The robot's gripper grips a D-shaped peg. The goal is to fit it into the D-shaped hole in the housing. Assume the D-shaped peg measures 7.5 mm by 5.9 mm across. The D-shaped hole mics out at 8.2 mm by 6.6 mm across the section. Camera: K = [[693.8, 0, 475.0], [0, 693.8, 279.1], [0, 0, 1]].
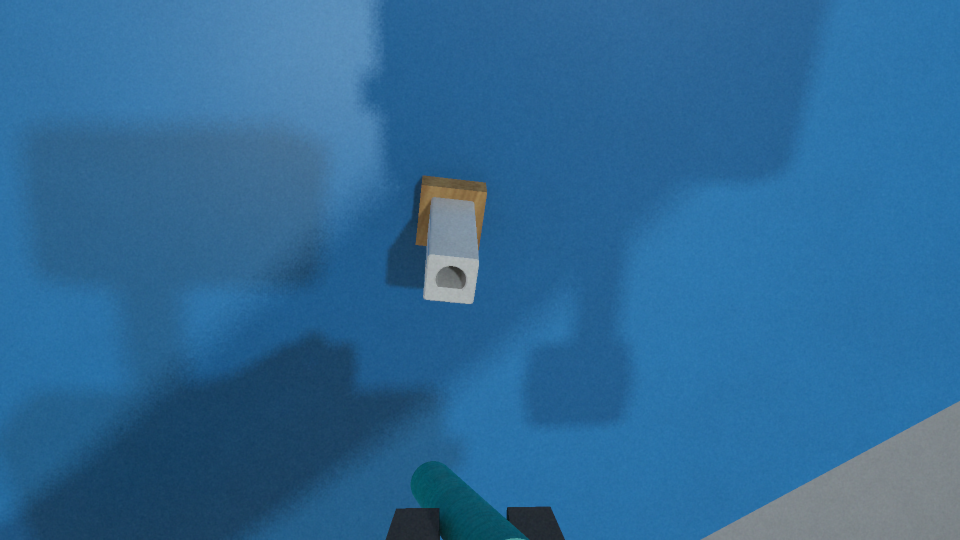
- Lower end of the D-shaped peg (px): [432, 483]
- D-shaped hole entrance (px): [450, 280]
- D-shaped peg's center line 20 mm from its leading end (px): [455, 510]
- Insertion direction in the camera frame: [-0.03, -0.46, 0.89]
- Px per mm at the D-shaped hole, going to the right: 3.7
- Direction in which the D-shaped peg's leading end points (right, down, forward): [-0.22, 0.10, 0.97]
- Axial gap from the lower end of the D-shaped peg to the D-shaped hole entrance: 76.2 mm
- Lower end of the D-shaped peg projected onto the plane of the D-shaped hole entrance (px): [438, 277]
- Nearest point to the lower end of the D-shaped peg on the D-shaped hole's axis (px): [451, 486]
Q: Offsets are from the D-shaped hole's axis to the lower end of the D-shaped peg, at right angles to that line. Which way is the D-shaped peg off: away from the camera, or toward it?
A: toward
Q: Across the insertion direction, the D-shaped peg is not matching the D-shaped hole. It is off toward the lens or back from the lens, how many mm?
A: Toward the lens, 0.7 mm.
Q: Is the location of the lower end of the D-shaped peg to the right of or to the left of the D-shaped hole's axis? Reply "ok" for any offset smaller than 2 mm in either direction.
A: Left
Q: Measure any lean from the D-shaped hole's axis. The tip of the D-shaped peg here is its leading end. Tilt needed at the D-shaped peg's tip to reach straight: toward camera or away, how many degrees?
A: Toward, 33°
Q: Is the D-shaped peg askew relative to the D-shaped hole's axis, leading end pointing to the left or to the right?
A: Left
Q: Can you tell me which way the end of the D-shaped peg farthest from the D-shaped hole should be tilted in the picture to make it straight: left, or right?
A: Left
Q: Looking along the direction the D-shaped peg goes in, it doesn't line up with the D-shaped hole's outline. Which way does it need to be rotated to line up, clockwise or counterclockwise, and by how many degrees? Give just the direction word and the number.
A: clockwise 7
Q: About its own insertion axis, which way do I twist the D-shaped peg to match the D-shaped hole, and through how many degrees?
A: Clockwise, through 7 degrees.
